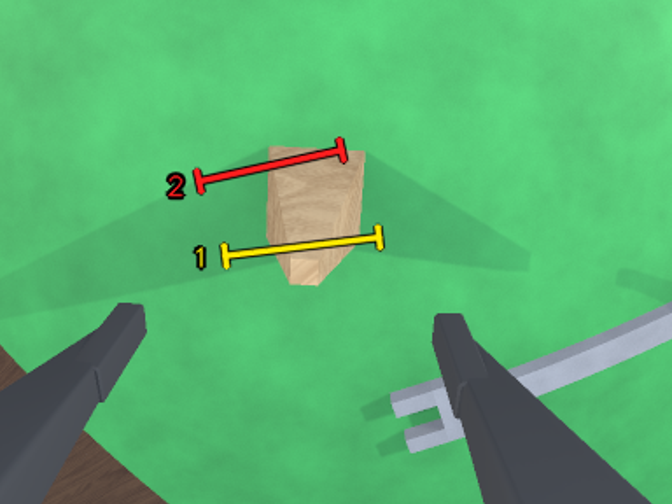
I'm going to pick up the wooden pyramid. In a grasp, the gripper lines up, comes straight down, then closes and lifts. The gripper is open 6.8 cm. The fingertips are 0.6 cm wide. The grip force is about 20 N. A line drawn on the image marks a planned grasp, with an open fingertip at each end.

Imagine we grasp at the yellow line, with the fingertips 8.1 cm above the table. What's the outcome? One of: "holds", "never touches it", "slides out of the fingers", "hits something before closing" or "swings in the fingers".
holds
